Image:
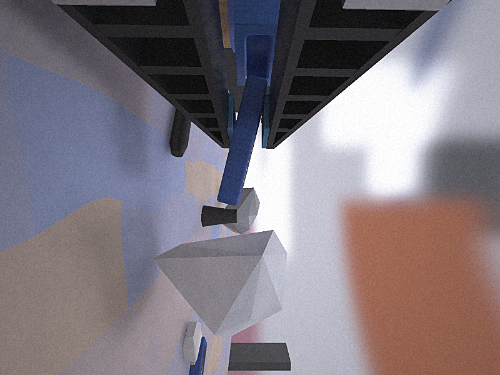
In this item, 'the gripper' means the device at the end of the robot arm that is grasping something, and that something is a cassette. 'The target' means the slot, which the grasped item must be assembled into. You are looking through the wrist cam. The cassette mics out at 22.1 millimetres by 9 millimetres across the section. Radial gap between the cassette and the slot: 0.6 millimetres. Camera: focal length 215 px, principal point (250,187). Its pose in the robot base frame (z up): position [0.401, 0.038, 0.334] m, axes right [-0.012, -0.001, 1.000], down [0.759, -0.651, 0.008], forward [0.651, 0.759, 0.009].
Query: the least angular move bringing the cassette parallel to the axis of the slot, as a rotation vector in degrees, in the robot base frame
[-12, -8, -19]
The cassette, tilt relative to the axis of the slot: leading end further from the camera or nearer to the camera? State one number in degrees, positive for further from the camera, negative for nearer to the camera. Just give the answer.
-18
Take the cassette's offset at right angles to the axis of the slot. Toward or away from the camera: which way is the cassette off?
Away from the camera
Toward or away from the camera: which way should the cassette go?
Toward the camera
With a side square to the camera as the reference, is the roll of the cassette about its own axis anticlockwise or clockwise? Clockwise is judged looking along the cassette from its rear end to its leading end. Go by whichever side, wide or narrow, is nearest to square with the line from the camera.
Anticlockwise
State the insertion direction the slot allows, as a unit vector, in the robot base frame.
[-0.56, 0.83, 0.00]
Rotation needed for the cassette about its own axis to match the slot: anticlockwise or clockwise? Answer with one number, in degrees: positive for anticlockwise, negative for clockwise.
0
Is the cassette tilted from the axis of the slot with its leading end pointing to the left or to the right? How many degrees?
Right, 15 deg
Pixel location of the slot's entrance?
(257,60)
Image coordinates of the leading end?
(257,86)
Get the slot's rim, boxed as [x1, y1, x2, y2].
[246, 36, 271, 80]
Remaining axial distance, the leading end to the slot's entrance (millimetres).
8.8 mm
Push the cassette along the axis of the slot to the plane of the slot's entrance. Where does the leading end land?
(257,71)
